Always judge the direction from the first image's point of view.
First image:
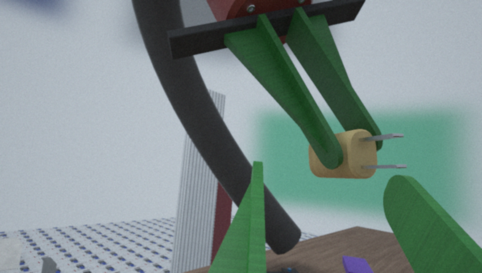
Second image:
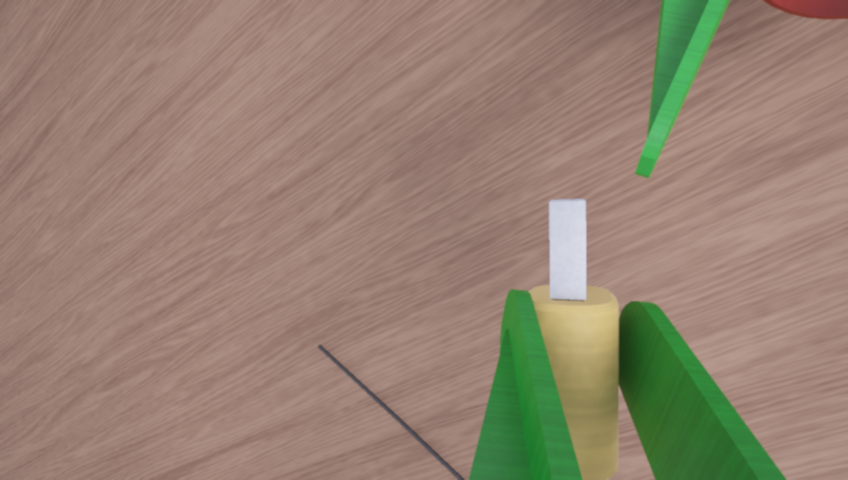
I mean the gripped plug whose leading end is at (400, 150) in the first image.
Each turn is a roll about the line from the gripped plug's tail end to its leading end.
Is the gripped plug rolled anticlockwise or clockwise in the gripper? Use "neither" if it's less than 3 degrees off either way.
Clockwise
